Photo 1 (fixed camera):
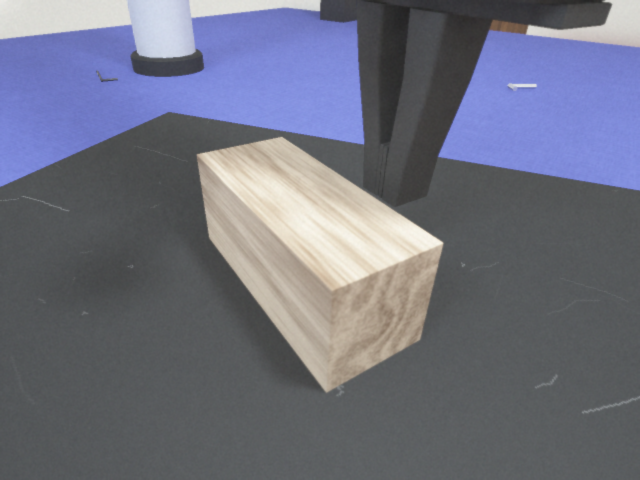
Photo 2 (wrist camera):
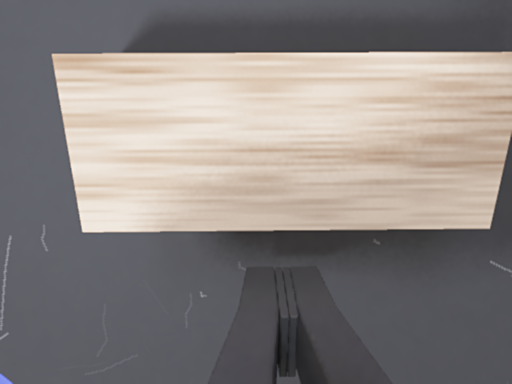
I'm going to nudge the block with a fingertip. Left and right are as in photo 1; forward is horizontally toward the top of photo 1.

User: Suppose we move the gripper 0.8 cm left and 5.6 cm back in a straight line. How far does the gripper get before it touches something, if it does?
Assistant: About 3.1 cm
